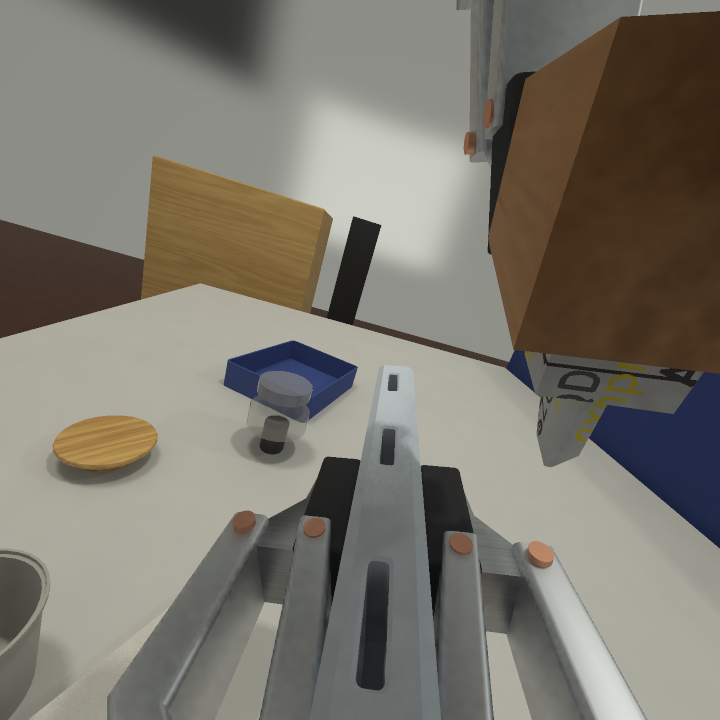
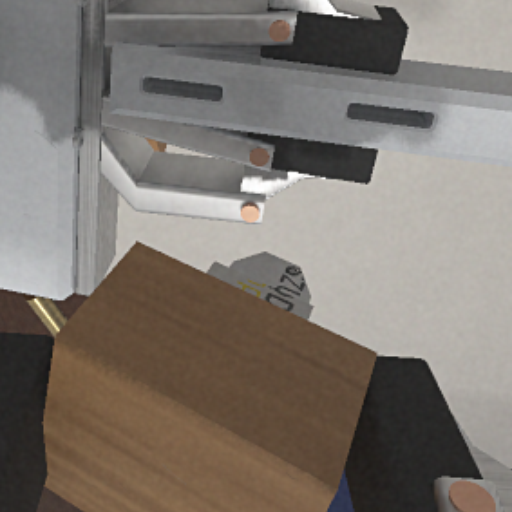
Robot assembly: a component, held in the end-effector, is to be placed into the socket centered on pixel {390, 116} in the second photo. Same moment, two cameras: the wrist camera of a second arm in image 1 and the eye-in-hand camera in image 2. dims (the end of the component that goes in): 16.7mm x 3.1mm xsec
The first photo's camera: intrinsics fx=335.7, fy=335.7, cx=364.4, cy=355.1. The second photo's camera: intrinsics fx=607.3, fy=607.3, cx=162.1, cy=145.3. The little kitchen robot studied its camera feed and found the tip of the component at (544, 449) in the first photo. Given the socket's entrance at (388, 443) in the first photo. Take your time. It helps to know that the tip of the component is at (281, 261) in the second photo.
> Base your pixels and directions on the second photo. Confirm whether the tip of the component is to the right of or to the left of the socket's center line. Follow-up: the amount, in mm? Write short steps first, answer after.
Tip at (281, 261), socket at (390, 116)
Gap along the axis ≈ 12.8 mm
Pushed straight in, it lands at (280, 229)
Its miss has a component of 130.4 px left
Scale that way ≈ 4.76 px/mm
Offset = 130.4 / 4.76 = 27.4 mm
=> Left, 27.4 mm
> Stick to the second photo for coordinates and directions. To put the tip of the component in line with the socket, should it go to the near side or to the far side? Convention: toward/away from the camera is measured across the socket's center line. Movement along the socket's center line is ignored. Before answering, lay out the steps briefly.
The second photo: tip at (281, 261), socket at (390, 116)
The first photo: tip at (544, 449), socket at (388, 443)
Let g be the gap along the axis, d the offset away from the second photo's camera, and s the offset to the right in the second photo
s ≈ -27.4 mm
In the second photo it looks 18.2 mm out along the axis: 0.4 g + 0.89 d + 0.24 s = 18.2
In the first photo it looks 1.1 mm out along the axis: 0.84 g + 0.19 d + 0.51 s = 1.1
Solving: g = 13.0 mm, d = 22.0 mm
=> Near side
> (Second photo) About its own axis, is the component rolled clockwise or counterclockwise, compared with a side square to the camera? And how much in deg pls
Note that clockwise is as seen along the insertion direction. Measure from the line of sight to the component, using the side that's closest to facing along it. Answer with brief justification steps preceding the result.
Across its tip, its midline runs from (263, 253) to (300, 269)
Square to the camera, that would run from (264, 251) to (299, 271)
So it's rolled about 7° counterclockwise
=> Counterclockwise, 7 deg
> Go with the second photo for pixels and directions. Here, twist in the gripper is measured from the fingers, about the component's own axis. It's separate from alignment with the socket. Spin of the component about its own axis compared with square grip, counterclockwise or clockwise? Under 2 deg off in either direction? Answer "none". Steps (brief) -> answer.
Across its tip, its midline runs from (263, 253) to (300, 269)
Square in the fingers, that would run from (262, 256) to (300, 266)
So it's rolled about 12° clockwise
=> Clockwise
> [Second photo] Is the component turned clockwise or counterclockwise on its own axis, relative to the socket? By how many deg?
Clockwise, 7 deg
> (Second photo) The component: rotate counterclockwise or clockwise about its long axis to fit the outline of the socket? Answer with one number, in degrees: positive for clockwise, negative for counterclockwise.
-7
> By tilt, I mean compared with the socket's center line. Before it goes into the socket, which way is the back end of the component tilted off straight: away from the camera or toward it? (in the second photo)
The back end is tilted 6° toward the camera.
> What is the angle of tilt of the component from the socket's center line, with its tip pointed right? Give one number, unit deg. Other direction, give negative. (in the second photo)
16
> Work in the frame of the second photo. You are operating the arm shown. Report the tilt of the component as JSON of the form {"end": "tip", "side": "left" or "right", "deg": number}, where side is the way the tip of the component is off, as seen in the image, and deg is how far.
{"end": "tip", "side": "right", "deg": 16}
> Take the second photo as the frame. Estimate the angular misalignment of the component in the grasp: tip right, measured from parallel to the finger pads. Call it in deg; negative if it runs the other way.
21
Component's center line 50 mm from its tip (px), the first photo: (680, 148)
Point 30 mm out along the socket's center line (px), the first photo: (394, 333)
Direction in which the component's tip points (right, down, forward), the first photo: [0.01, 0.82, 0.57]
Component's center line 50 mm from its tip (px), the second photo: (185, 440)
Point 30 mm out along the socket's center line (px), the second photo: (424, 184)
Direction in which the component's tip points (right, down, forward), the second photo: [0.44, -0.35, 0.83]
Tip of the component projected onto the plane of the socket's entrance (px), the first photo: (532, 502)
